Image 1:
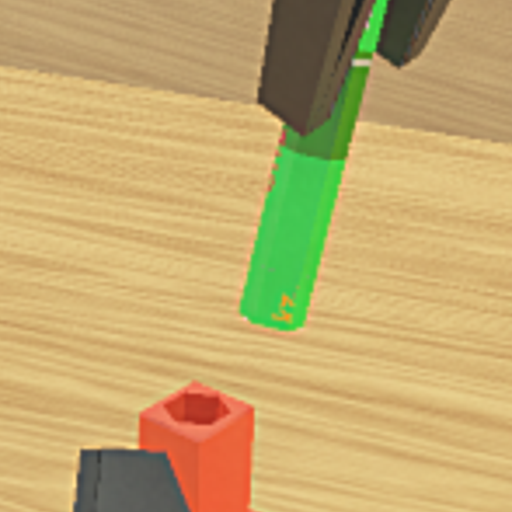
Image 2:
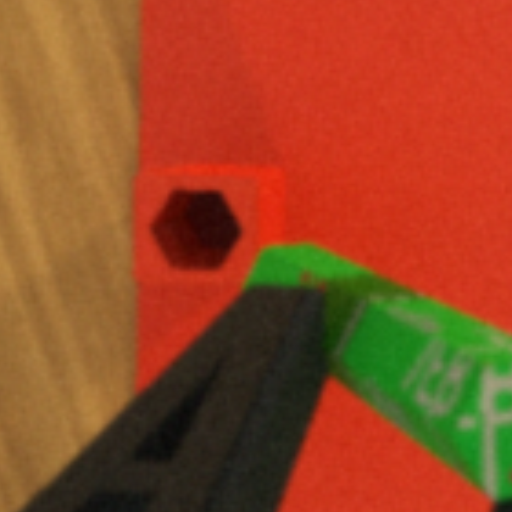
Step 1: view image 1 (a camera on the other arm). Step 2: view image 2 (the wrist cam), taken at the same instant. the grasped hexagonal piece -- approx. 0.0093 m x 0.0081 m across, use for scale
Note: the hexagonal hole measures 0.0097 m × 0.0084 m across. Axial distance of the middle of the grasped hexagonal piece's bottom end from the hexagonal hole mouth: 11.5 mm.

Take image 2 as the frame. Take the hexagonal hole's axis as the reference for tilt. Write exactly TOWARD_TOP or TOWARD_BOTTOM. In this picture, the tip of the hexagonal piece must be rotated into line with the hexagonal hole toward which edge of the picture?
TOWARD_BOTTOM
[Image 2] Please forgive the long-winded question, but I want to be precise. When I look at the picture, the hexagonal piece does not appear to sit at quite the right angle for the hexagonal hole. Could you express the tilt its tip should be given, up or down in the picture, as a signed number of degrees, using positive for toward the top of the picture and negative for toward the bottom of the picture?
-2°
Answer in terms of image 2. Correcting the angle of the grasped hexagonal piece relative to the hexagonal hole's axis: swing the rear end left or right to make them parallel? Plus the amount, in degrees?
15° left
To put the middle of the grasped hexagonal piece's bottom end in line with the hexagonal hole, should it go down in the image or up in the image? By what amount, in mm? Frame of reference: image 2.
4.9 mm up
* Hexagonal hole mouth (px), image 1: [197, 408]
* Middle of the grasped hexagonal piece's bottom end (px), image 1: [270, 320]
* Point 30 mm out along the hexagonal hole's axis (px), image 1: [203, 208]
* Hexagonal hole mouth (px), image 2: [196, 230]
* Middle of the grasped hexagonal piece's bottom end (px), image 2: [289, 285]
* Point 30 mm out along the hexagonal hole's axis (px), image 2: [156, 252]
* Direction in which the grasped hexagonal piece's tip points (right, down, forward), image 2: [-0.42, -0.14, 0.90]
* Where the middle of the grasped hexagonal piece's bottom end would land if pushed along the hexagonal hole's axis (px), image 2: [294, 274]
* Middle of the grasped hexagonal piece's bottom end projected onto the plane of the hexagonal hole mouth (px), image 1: [266, 392]
